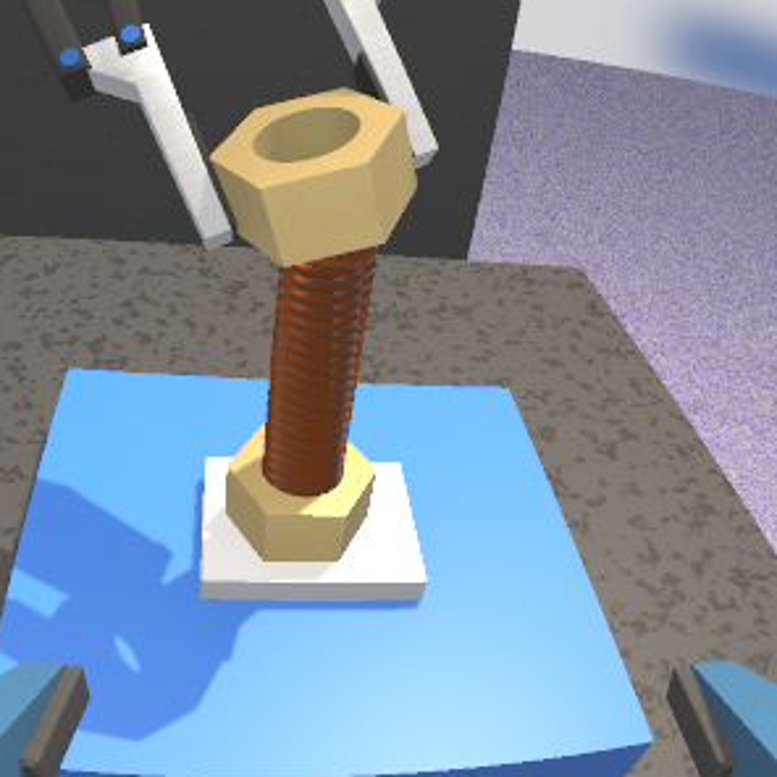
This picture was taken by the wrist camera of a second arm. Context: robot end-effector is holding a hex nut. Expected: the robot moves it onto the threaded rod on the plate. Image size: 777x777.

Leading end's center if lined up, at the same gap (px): [335, 204]

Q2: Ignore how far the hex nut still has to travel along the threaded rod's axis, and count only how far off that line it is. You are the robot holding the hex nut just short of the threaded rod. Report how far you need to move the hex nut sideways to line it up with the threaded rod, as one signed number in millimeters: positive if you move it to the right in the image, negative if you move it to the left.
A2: +2.2 mm

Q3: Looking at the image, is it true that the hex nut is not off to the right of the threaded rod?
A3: Yes
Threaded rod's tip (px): [330, 239]
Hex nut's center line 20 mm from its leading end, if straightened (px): [335, 128]

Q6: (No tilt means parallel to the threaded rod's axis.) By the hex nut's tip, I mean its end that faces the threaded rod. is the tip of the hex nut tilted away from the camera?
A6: yes

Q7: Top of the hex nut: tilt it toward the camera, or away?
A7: Away
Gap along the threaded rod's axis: 9.2 mm

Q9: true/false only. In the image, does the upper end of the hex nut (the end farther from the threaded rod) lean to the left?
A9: true

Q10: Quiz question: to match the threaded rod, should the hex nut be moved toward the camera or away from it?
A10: Away from it

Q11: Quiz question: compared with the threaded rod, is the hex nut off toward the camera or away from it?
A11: Toward it
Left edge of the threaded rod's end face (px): [286, 233]
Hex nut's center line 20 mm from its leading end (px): [306, 134]
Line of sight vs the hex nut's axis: 58°
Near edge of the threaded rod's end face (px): [328, 259]
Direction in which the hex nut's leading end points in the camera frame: [0.17, 0.76, 0.63]
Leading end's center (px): [325, 209]

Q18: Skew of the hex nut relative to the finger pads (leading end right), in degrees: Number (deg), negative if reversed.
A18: 0
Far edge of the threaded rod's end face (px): [333, 220]
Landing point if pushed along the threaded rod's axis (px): [320, 244]
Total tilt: 21°
